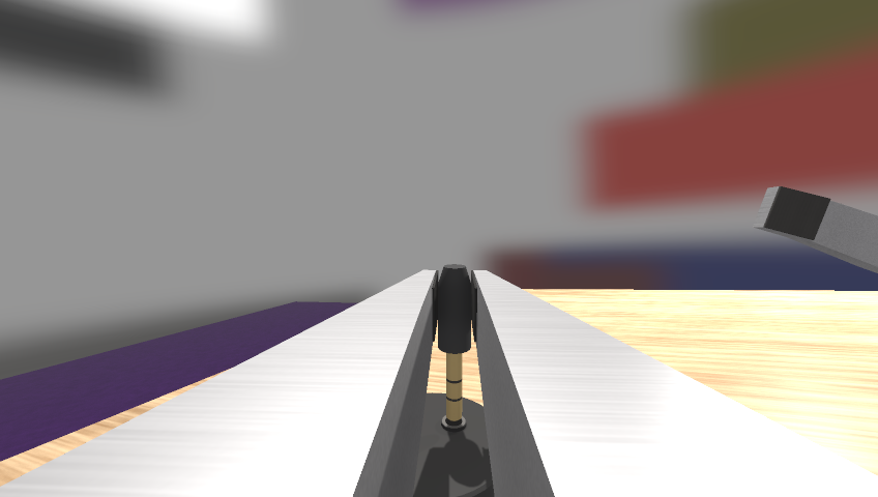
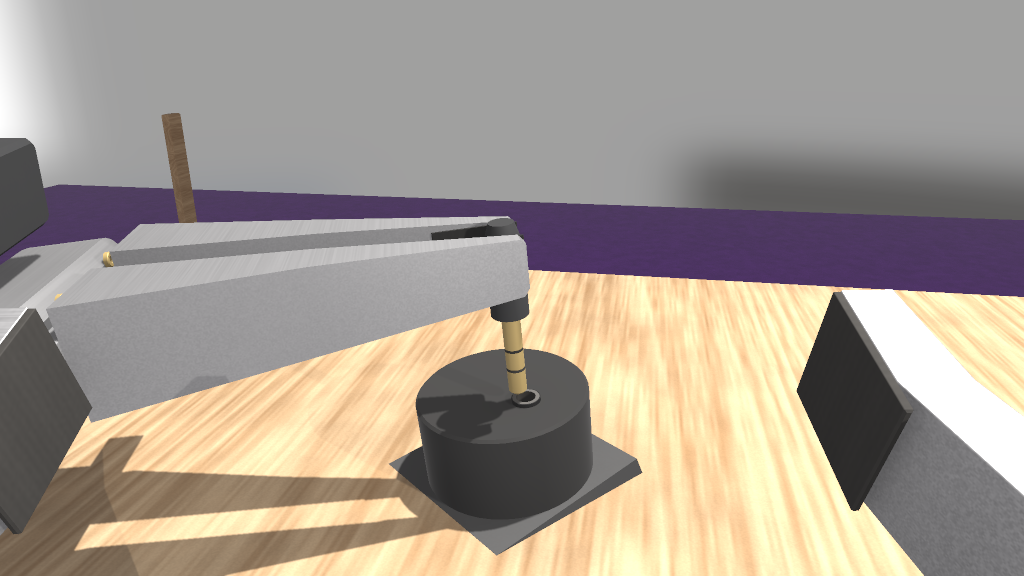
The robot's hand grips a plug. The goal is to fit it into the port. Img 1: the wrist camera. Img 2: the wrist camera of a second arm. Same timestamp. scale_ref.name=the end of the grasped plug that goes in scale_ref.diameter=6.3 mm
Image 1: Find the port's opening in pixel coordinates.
[453, 420]
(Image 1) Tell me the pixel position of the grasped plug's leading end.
[454, 418]
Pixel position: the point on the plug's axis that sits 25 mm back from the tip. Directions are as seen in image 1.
[454, 358]
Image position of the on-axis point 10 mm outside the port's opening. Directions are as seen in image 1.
[453, 398]
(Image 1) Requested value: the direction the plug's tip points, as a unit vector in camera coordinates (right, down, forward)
[0.00, 0.99, 0.14]
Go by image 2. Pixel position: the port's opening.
[525, 396]
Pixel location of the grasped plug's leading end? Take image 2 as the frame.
[518, 390]
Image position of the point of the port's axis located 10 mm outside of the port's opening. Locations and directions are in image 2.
[523, 371]
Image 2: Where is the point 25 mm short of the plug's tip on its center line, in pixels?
[511, 326]
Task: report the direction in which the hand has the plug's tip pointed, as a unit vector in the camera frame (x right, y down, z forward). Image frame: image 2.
[0.09, 0.91, 0.40]
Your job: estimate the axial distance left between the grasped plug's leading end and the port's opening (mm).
2.9
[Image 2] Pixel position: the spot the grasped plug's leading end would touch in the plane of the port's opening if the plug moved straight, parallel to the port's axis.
[519, 397]
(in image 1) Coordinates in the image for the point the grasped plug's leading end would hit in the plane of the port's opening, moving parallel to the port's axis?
[454, 424]
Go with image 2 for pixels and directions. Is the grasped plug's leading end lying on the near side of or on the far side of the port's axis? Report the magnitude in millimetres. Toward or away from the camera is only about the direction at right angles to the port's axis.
0.4 mm to the near side
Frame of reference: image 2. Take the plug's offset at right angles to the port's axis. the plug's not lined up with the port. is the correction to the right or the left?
to the right
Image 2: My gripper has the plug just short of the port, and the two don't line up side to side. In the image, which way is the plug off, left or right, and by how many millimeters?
Left, 2.4 mm
